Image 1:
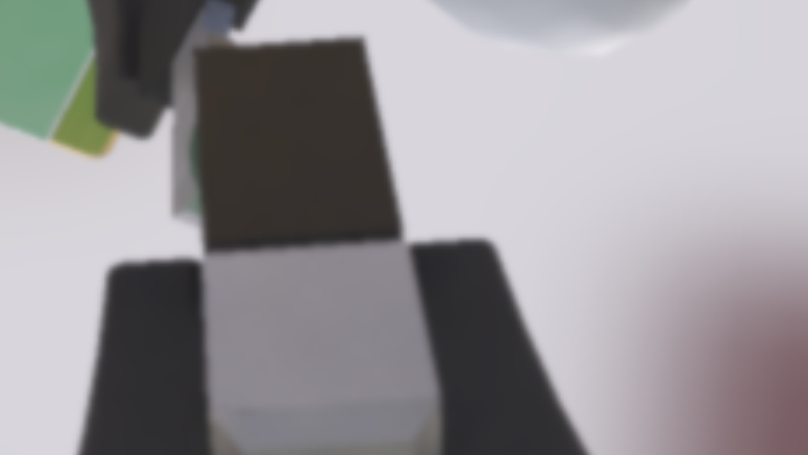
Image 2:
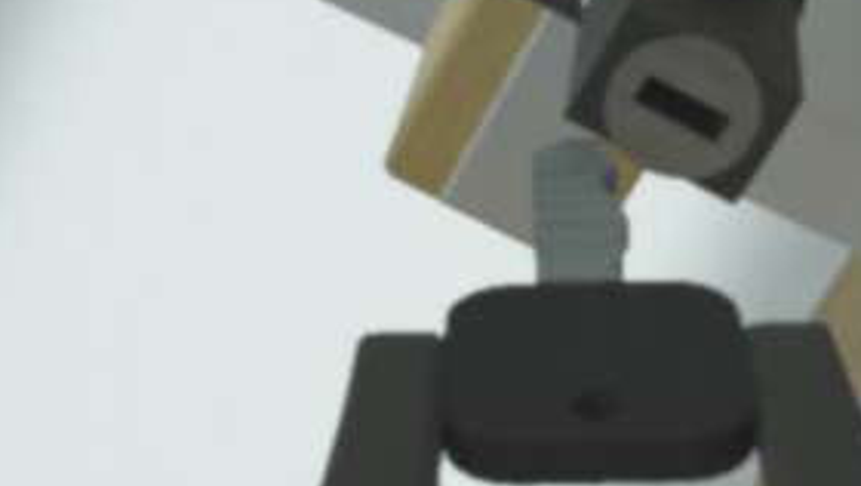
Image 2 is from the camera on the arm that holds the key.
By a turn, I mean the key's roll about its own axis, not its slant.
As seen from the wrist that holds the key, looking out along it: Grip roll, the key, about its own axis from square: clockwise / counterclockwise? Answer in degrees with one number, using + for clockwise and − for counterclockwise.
0.0
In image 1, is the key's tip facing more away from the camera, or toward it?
Toward
